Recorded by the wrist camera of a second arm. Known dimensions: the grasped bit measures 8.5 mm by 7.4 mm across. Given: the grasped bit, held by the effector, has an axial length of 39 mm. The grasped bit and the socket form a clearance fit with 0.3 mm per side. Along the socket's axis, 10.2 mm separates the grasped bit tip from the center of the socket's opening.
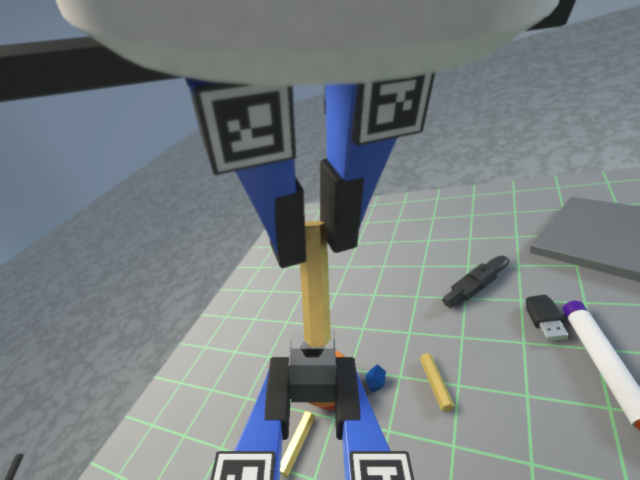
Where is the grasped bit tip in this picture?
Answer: [317, 341]
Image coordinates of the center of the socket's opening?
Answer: [312, 347]
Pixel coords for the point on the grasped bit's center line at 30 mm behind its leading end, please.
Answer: [313, 252]
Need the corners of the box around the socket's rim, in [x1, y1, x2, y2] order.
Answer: [300, 337, 324, 357]
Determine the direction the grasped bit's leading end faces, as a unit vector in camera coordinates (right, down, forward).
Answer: [0.05, 0.96, 0.27]
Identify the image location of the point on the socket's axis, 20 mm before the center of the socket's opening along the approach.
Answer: [312, 309]
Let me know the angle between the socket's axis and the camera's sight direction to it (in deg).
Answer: 35 deg
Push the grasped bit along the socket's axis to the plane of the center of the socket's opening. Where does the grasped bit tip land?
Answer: [317, 359]
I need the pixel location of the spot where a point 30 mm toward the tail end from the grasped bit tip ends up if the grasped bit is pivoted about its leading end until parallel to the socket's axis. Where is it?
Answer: [318, 272]
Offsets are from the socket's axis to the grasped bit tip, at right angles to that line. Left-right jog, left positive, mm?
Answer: 1.7 mm
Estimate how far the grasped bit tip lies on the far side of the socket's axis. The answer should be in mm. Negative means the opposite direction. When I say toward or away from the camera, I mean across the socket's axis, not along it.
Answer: -5.0
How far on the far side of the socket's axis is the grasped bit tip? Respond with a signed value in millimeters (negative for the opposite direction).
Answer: -5.0
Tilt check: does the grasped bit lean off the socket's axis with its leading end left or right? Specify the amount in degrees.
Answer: Right, 3 deg
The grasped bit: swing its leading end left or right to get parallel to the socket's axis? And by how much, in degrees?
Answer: Left, 3 deg
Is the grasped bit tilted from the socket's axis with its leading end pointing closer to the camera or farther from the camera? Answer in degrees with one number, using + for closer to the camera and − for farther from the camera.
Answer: +22
